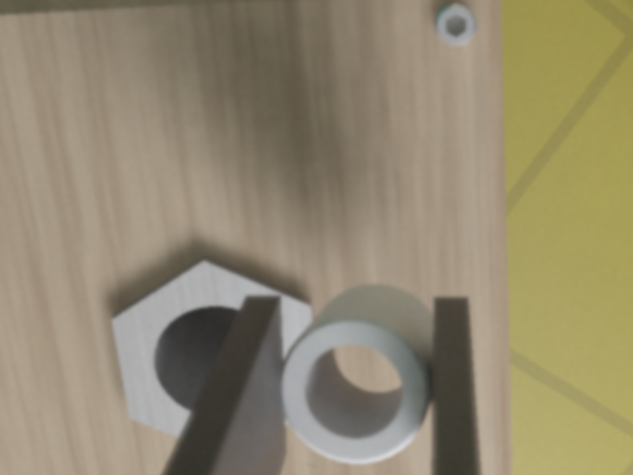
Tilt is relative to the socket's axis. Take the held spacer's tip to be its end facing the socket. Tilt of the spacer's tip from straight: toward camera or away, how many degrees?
Away, 11°
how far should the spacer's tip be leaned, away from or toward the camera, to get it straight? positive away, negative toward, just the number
-11°
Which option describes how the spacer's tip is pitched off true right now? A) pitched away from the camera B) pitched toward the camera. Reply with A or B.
A
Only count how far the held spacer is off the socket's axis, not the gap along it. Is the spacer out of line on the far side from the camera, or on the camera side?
On the camera side, 9.7 mm.
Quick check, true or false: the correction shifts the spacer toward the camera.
False
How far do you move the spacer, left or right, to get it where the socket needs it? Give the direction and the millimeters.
18.8 mm left
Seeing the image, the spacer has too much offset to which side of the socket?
The right
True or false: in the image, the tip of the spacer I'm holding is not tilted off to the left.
True
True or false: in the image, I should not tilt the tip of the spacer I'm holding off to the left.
False
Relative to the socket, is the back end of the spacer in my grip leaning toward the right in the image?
No
